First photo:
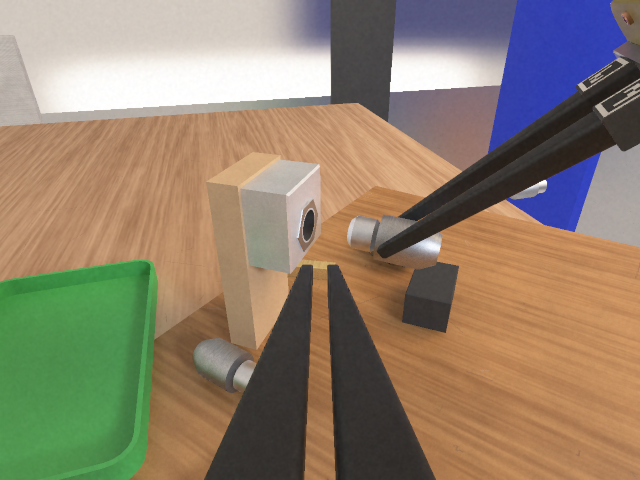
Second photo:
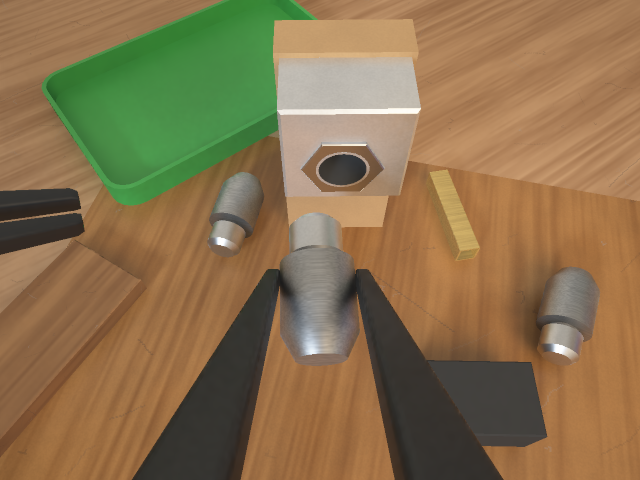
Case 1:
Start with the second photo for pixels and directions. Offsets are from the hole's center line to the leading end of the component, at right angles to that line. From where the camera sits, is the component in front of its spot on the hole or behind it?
in front

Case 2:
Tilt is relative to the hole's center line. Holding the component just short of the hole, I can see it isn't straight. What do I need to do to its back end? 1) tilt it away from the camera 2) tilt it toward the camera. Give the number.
2

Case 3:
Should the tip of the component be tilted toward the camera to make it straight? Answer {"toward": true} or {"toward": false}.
{"toward": false}

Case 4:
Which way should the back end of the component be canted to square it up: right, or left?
It should be canted left.

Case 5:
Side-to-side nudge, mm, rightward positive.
9 mm

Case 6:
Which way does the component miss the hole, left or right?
left

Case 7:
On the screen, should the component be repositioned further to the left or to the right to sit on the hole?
It should be repositioned further to the right.
